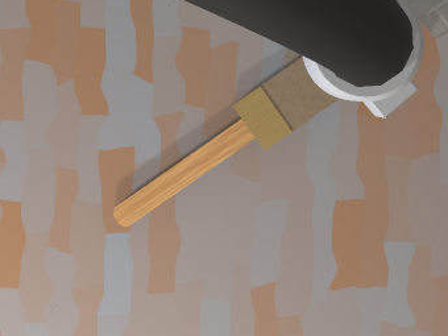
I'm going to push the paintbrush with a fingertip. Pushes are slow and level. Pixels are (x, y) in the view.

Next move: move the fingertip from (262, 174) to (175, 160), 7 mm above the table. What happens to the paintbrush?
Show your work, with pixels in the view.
In the view, it goes mostly left.
The center of mass is at (241, 133).
The push's line passes below the center of mass.
Pushing left, below the center of mass, turns it clockwise.
Answer: It slides, and turns clockwise by about 20° (seen from above).
